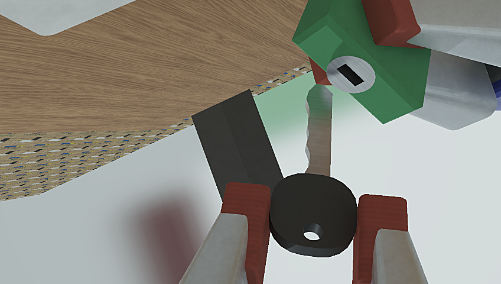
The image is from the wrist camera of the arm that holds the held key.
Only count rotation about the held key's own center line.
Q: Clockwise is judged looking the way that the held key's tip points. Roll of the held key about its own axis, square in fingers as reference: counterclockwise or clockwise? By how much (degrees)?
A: Clockwise, 6°
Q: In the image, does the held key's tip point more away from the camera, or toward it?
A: Away
